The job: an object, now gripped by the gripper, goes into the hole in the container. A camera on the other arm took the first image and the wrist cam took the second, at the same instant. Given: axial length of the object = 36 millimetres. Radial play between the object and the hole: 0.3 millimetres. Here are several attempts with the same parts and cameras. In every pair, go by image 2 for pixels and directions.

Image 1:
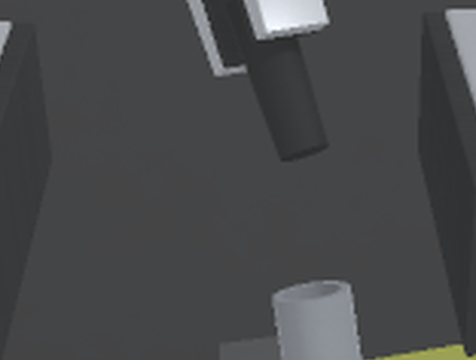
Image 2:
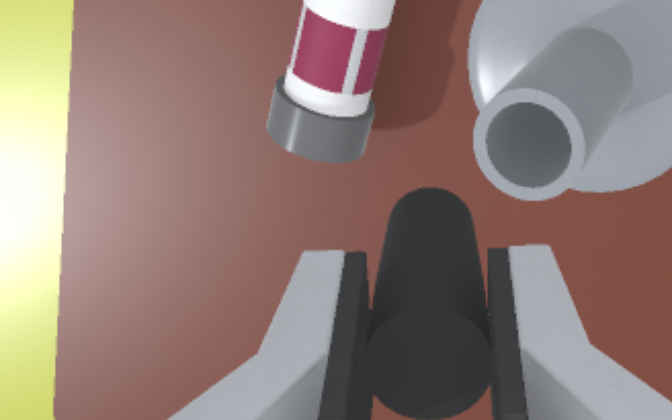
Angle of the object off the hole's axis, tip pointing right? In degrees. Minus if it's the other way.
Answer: -19
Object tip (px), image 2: [430, 227]
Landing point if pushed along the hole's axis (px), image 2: [499, 149]

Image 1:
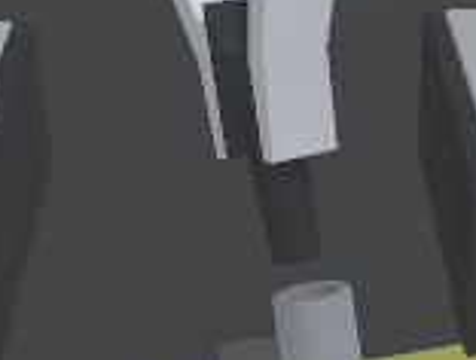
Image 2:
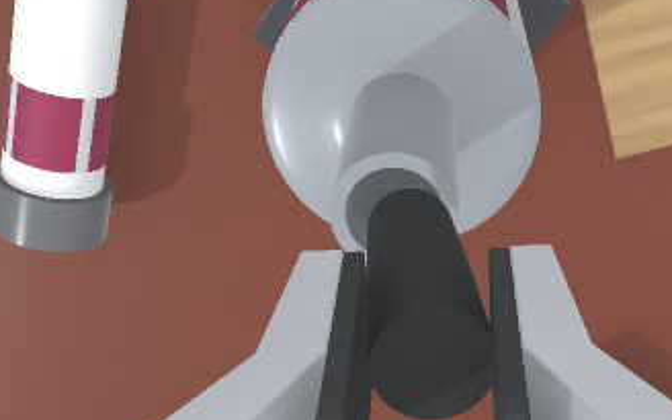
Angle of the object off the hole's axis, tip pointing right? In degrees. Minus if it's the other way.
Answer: -5
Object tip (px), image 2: [410, 228]
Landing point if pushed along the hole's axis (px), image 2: [411, 207]

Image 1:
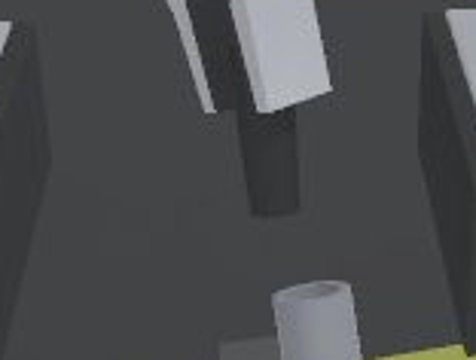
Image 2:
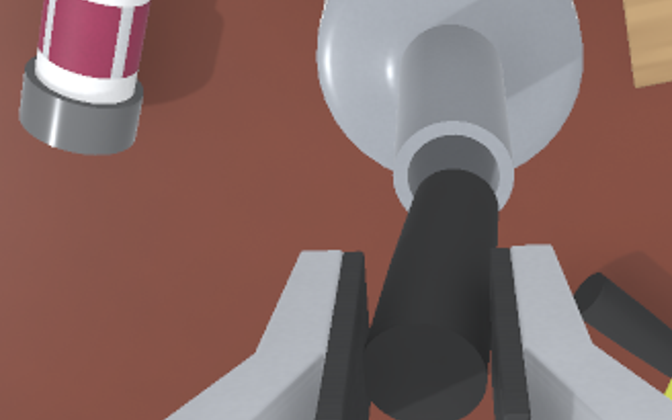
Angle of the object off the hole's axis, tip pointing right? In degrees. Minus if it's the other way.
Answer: 6
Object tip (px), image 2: [455, 207]
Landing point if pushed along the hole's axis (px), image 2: [454, 139]
